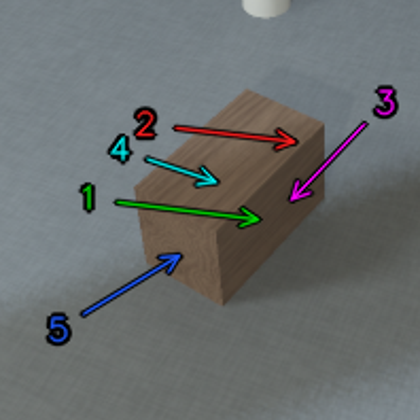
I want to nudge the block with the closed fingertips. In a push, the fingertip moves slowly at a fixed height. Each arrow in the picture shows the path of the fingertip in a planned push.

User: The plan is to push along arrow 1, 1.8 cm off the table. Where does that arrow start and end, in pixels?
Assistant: From (117, 202) to (257, 219)

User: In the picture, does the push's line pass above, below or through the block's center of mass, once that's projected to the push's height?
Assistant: Below it

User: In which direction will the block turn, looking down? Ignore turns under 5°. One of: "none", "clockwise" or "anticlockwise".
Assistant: anticlockwise
